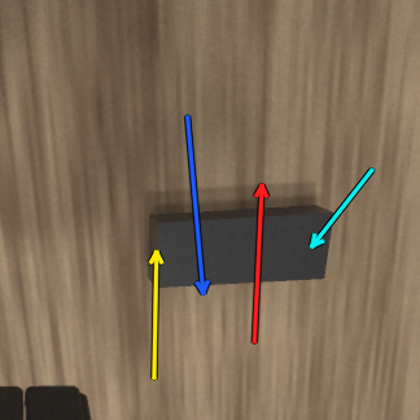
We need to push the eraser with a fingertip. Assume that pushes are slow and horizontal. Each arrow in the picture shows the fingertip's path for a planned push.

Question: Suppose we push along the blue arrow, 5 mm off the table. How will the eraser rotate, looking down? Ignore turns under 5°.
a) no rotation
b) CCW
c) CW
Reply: b
